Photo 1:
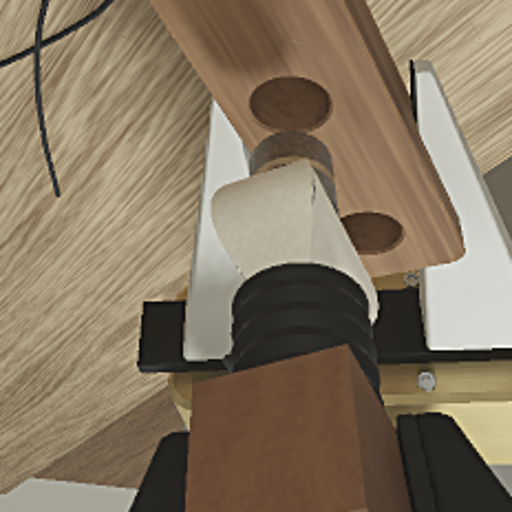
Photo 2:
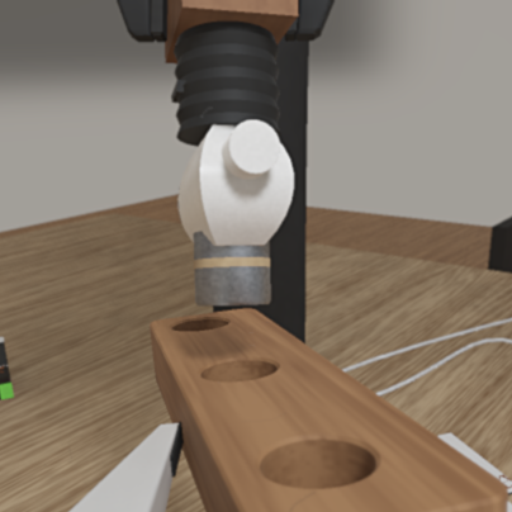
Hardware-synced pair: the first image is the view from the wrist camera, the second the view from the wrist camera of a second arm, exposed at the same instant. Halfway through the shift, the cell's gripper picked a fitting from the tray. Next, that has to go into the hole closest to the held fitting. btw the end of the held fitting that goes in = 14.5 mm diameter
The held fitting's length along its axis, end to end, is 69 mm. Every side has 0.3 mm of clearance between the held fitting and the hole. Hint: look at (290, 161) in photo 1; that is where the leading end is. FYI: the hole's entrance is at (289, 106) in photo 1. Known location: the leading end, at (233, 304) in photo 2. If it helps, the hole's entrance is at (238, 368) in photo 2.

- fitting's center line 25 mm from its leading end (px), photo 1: (297, 272)
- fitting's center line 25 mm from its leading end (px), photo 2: (229, 174)
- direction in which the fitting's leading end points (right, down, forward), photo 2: [0.03, 1.00, 0.04]
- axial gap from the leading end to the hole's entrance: 13 mm
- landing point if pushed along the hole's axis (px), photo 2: (238, 368)
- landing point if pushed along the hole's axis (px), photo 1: (289, 106)
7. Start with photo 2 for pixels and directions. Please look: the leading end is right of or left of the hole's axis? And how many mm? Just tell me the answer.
0 mm
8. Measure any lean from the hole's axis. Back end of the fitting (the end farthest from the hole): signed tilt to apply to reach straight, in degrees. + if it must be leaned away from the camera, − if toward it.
-10°
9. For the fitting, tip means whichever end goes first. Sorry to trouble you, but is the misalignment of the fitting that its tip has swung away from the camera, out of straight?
No
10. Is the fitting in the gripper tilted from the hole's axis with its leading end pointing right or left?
left
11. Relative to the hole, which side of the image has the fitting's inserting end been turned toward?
Left
